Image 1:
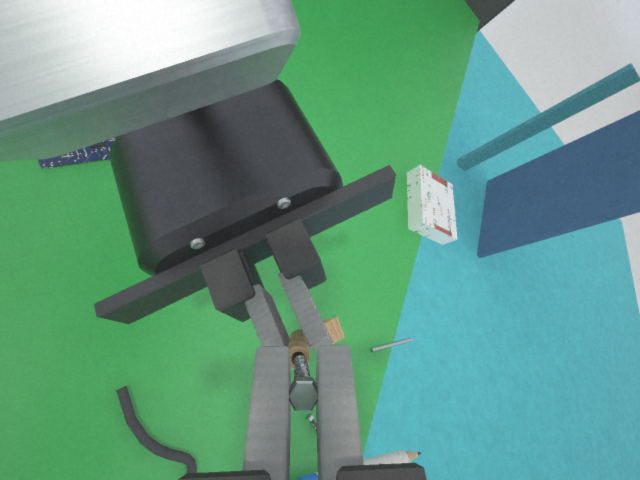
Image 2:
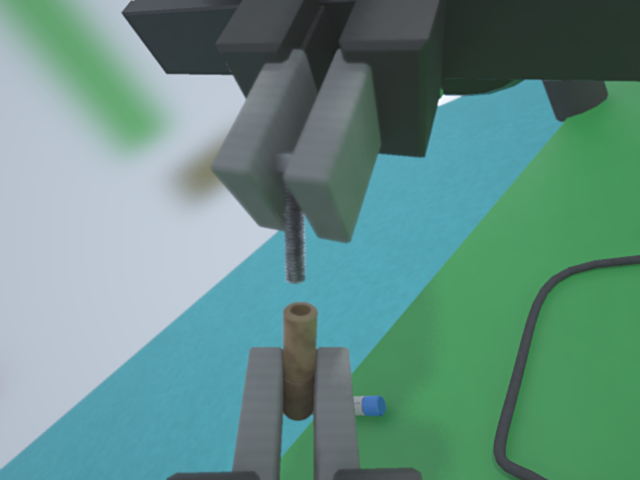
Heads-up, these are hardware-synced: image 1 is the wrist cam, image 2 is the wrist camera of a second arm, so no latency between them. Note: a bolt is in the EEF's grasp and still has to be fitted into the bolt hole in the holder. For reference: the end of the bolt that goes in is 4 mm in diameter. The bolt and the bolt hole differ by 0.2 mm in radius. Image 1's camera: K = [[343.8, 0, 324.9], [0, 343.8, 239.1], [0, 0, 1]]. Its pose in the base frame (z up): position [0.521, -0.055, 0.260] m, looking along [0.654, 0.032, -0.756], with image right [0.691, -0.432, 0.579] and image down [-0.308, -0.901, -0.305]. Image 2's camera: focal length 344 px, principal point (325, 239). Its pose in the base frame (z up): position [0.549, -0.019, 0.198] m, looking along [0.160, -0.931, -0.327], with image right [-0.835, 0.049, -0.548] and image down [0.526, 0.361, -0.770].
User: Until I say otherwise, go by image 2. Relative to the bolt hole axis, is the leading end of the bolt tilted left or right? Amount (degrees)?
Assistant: 2° right
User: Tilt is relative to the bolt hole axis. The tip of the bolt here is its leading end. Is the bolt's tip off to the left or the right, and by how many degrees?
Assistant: The right, 2°
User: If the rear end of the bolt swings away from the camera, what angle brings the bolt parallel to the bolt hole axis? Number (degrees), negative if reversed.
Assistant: -1
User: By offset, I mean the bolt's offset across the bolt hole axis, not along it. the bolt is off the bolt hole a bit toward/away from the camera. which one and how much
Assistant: toward, 1 mm
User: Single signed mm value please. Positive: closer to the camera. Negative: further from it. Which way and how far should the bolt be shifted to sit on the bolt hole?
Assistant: -1
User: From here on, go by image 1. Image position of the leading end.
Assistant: (300, 361)
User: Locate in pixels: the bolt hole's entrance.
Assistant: (298, 358)
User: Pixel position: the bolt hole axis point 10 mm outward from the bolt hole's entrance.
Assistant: (297, 369)
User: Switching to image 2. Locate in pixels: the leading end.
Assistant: (295, 279)
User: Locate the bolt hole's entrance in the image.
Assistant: (300, 309)
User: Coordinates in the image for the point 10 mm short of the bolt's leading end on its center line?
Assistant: (294, 231)
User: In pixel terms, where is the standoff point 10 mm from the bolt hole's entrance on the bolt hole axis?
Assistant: (301, 266)
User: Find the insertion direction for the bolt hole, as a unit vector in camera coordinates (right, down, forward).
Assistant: [-0.05, 0.93, 0.36]
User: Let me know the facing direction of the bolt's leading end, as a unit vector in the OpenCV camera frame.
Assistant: [-0.02, 0.94, 0.34]
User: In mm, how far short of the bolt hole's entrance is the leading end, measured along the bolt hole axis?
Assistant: 7 mm
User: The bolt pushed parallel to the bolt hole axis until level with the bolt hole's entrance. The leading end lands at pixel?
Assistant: (294, 311)
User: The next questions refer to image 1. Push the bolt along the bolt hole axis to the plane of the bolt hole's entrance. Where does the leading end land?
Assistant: (300, 354)
